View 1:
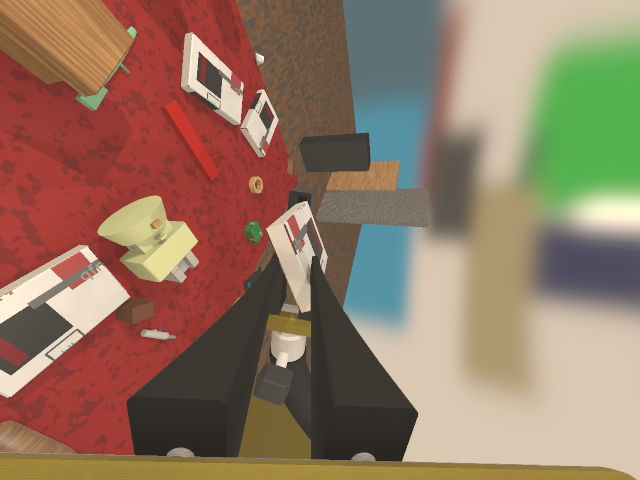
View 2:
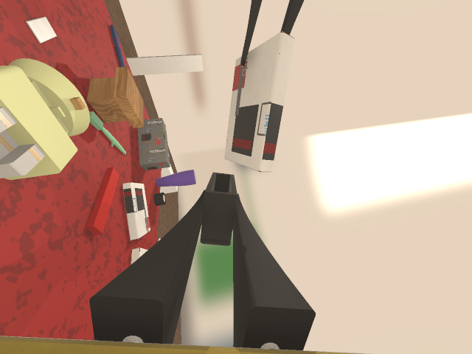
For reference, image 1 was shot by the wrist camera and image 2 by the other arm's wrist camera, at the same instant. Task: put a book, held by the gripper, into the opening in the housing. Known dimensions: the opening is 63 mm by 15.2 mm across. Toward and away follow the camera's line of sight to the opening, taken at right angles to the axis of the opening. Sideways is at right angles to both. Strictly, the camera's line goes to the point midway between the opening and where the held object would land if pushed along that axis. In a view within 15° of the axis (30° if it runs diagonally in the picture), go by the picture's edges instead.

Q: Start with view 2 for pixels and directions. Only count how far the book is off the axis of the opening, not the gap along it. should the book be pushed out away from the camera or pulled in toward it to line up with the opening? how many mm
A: pulled in toward the camera, 2.1 mm
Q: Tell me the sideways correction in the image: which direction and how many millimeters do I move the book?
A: Left, 17.7 mm
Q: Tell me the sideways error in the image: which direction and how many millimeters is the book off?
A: Right, 17.7 mm
